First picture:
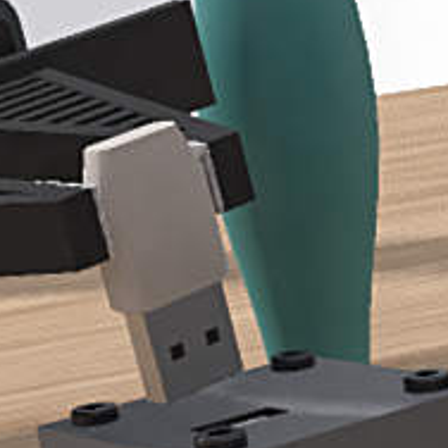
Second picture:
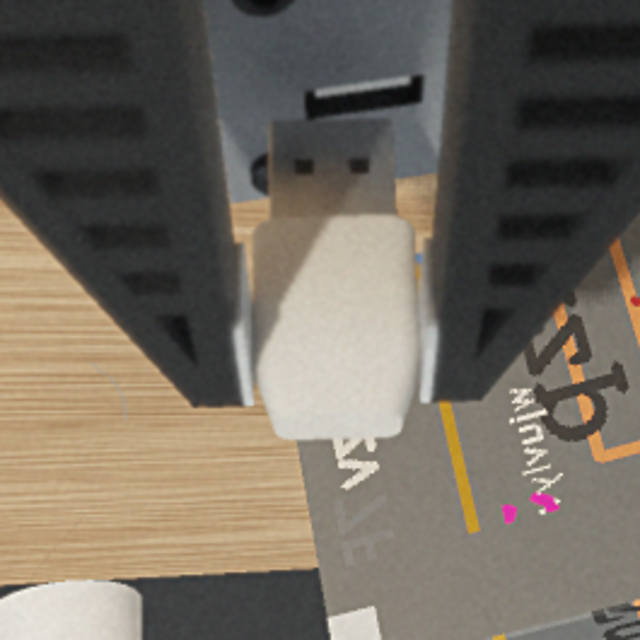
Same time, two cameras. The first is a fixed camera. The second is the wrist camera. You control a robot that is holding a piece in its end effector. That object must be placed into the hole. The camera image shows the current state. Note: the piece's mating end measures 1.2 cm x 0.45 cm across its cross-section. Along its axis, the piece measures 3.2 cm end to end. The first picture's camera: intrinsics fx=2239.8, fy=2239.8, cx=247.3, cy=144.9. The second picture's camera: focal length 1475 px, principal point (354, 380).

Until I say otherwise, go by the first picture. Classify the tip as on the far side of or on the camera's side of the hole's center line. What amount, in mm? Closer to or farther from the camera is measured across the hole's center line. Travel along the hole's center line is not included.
0.6 mm to the camera's side
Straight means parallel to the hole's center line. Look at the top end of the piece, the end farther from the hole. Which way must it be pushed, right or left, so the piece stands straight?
Right
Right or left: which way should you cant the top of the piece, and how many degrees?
Right, 7 degrees
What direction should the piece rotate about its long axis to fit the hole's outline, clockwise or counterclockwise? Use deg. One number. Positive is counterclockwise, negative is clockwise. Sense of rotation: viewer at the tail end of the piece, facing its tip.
0
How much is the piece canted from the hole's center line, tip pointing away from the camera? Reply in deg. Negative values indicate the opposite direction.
5
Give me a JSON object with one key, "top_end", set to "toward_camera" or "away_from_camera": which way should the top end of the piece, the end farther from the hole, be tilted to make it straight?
{"top_end": "away_from_camera"}
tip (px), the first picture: (196, 386)
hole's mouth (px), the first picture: (239, 420)
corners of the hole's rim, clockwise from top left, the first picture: (187, 429), (268, 406), (291, 410), (209, 434)
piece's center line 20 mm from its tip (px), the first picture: (155, 230)
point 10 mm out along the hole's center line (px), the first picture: (229, 340)
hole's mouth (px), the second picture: (364, 97)
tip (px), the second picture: (331, 131)
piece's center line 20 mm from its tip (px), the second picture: (335, 309)
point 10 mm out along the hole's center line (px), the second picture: (382, 178)
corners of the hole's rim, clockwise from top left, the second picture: (303, 91), (424, 74), (422, 103), (305, 120)
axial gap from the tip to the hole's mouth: 5.1 mm
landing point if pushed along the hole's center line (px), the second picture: (322, 91)
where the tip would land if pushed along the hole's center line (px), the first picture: (201, 426)
